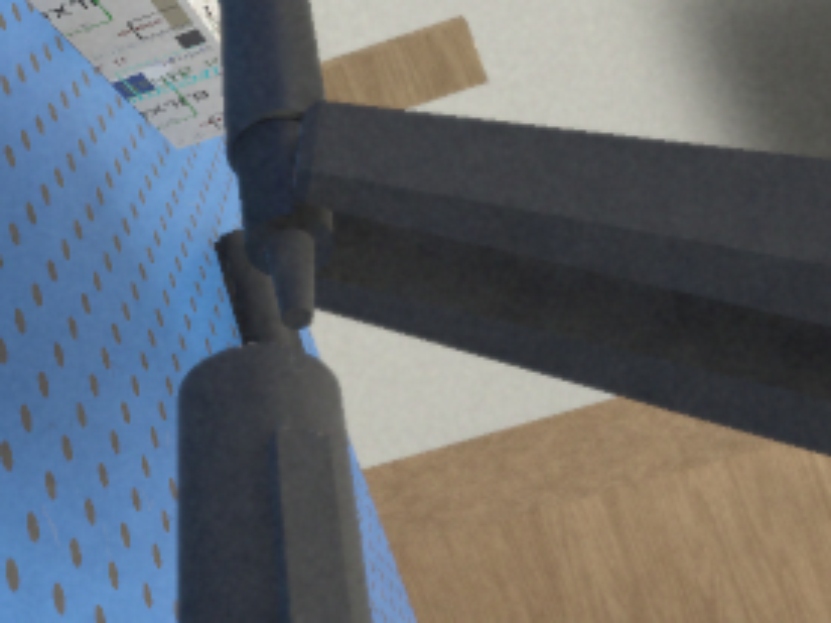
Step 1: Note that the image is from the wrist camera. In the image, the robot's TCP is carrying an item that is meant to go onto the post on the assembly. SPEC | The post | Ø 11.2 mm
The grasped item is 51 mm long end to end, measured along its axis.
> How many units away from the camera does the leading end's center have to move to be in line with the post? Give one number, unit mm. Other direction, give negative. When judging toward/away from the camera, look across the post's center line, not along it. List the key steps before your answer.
Leading end at [259, 396], post at [297, 318]
Gap along the axis ≈ 11.0 mm
Pushed straight on, it lands at [253, 304]
Its miss has a component of 17.0 px towards the camera
Scale that way ≈ 6.6 px/mm
Offset = 17.0 / 6.6 = 2.6 mm
Answer: 2.6
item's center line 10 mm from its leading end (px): [265, 493]
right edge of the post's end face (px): [313, 317]
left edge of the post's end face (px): [281, 320]
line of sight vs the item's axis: 53 degrees
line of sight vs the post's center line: 50 degrees
